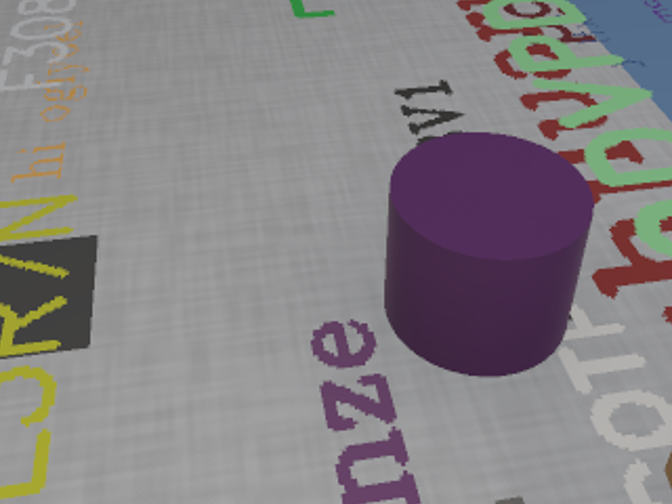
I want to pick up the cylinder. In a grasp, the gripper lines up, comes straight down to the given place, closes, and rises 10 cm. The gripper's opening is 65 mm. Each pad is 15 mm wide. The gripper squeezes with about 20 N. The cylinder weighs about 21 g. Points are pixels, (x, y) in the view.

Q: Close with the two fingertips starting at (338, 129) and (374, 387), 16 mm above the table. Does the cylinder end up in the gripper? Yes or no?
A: No
